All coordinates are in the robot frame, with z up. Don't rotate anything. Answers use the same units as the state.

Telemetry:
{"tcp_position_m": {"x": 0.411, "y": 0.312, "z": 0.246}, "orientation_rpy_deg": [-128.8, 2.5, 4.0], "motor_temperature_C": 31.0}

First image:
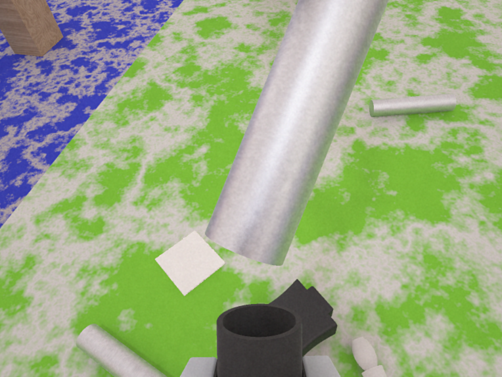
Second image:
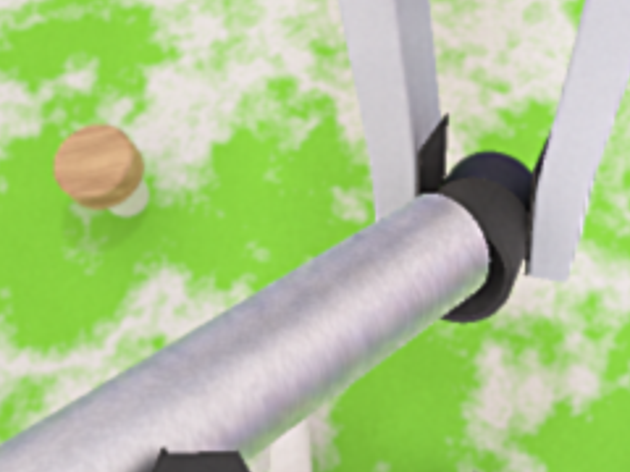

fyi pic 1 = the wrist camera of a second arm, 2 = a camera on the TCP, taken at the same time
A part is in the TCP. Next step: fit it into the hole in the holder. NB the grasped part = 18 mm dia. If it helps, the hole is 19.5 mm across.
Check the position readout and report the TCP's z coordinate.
0.246 m
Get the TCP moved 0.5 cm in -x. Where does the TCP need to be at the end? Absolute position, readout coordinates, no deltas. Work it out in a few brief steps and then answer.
Now at {"x": 0.411, "y": 0.312, "z": 0.246}
Move by {"x": -0.005, "y": 0.000, "z": 0.000}
x: 0.411 - 0.005 = 0.406
y: 0.312 + 0.000 = 0.312
z: 0.246 + 0.000 = 0.246
Final answer: {"x": 0.406, "y": 0.312, "z": 0.246}
